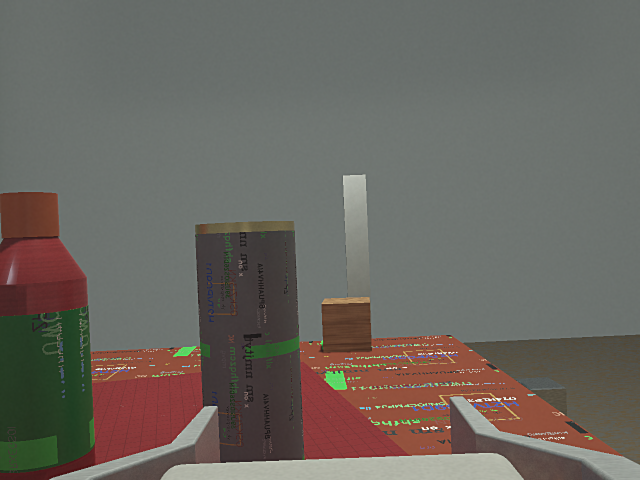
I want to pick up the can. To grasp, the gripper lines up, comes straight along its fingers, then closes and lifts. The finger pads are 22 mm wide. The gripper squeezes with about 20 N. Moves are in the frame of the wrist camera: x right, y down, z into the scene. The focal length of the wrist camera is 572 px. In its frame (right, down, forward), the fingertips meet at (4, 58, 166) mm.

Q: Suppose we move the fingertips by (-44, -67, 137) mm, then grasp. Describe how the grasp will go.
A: It's held firmly, and lifts cleanly.
